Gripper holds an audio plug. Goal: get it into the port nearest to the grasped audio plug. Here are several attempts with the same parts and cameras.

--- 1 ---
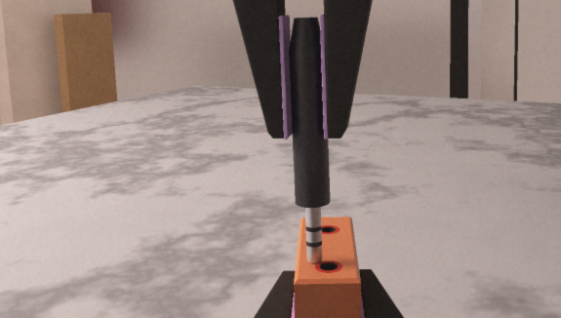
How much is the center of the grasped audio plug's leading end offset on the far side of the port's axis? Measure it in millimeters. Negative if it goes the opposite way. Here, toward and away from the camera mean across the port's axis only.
2.3
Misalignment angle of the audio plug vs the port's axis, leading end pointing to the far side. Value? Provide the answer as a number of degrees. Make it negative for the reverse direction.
0
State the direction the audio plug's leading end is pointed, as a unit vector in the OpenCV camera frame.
[0.03, 0.99, 0.13]

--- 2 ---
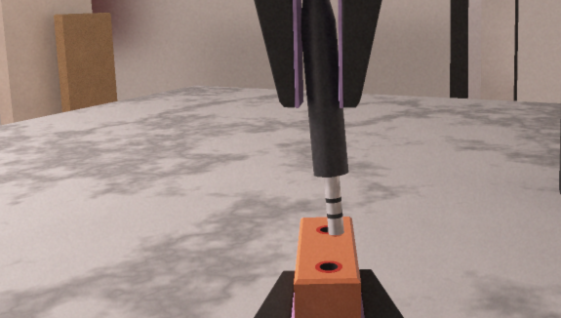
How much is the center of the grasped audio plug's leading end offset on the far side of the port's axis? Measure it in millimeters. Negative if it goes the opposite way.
2.2
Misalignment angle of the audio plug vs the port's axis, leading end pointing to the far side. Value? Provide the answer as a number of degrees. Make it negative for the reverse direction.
-4
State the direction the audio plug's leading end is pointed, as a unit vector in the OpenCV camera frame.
[0.09, 0.99, 0.06]

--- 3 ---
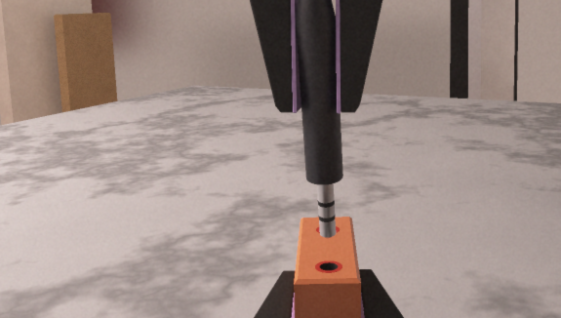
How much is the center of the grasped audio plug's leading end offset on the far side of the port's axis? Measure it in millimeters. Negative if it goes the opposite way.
-1.5
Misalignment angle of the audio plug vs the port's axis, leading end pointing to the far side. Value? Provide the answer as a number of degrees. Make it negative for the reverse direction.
9
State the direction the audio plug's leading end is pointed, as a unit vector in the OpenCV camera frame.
[0.05, 0.96, 0.29]

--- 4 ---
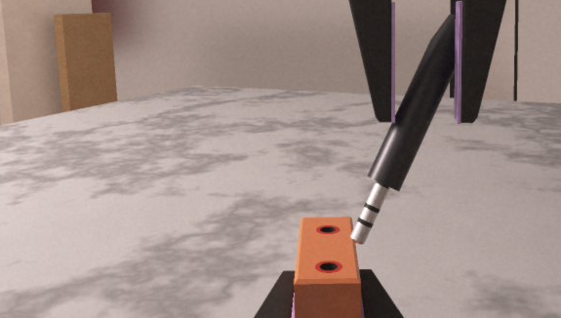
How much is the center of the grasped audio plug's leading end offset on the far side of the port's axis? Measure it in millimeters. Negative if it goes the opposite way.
-0.4
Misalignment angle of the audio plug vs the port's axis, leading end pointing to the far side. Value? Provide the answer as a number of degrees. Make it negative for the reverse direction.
-13
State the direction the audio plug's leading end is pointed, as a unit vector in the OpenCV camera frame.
[-0.43, 0.90, -0.08]

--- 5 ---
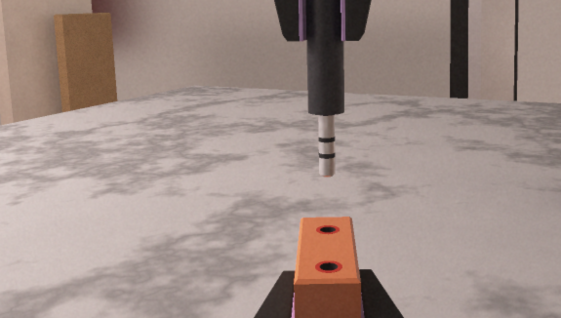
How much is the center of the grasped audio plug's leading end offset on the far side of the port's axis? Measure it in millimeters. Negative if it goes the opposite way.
0.0
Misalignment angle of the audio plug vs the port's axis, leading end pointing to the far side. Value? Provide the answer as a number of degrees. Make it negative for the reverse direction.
0
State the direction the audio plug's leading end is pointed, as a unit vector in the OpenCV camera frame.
[0.01, 0.99, 0.13]

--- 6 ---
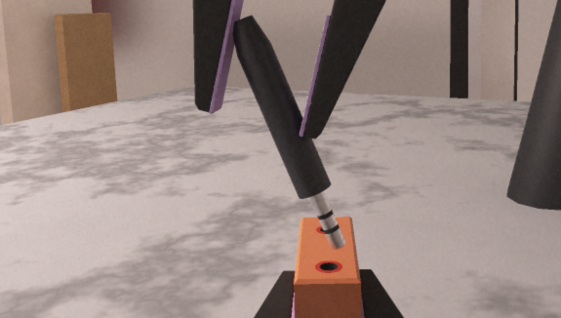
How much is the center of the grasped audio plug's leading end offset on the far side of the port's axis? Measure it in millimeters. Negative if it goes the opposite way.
1.7
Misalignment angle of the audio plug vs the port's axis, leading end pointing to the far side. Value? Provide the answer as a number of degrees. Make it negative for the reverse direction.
-2
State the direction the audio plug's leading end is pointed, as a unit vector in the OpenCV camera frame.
[0.39, 0.92, 0.10]

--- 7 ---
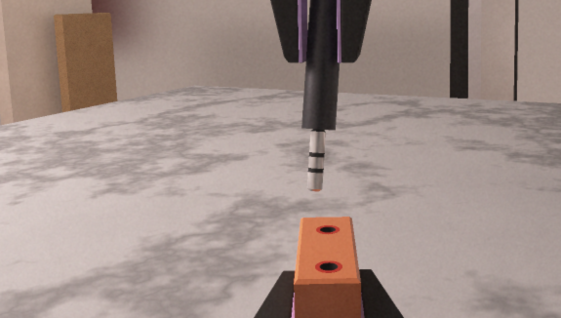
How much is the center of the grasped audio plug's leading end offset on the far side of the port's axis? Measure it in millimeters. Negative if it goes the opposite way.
5.8
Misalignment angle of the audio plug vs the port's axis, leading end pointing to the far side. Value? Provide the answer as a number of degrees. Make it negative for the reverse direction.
-11
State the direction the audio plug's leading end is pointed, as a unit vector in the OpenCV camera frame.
[-0.06, 1.00, -0.06]

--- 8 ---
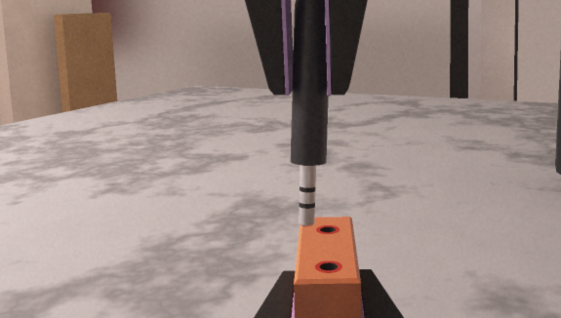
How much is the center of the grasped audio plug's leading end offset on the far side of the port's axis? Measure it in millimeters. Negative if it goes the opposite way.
-0.2
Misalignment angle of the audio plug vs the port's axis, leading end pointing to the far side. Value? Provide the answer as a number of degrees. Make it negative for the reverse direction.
-4
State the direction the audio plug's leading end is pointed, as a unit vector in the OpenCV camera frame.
[-0.03, 1.00, 0.07]
